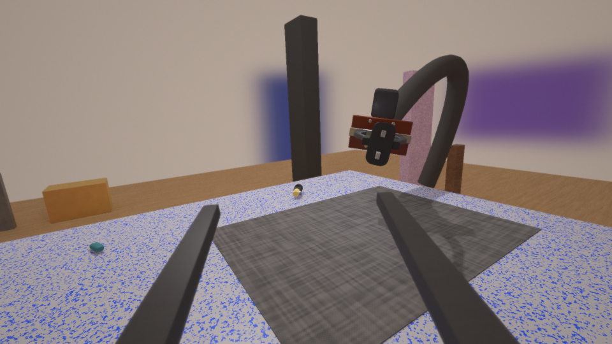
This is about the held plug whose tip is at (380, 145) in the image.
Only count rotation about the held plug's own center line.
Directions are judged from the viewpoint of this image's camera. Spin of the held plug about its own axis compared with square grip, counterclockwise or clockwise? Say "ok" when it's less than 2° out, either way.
clockwise

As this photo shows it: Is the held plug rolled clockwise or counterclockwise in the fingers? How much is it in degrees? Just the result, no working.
4° clockwise
